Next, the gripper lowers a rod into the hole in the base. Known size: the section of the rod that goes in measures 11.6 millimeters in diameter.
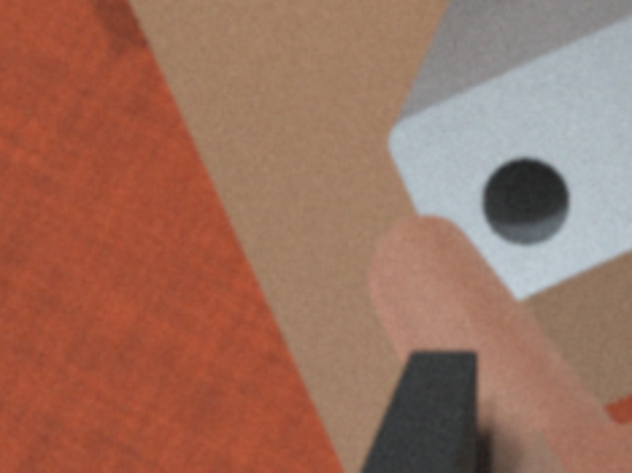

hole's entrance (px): [525, 201]
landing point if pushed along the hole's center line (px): [459, 145]
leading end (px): [422, 271]
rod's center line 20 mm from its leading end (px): [463, 337]
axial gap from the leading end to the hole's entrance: 35.5 mm
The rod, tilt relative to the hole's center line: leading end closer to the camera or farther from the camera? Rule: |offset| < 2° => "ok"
farther
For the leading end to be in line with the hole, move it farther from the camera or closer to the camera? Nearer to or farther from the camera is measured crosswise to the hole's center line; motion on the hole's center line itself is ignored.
farther
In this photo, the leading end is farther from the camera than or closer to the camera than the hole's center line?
closer
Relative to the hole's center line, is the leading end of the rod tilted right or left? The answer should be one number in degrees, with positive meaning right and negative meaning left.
-16.5
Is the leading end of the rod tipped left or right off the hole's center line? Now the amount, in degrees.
16.5° left
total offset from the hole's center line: 11.8 mm
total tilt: 20.5°
